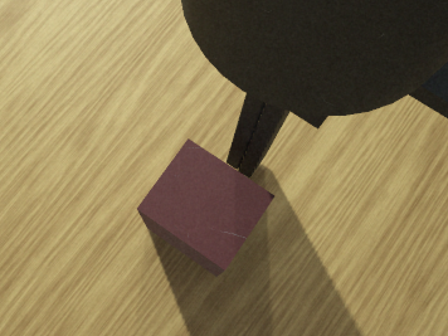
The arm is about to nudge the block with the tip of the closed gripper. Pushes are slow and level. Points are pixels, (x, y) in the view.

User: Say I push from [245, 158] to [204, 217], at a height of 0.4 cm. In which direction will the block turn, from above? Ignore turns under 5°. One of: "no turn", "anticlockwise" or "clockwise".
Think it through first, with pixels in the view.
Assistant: In the view, it goes mostly down.
The center of mass is at [203, 213]. Projected to the push's height, it's at [202, 221].
The push's line passes through the center of mass.
Pushing down, through the center of mass, slides it with almost no turn.
Answer: no turn
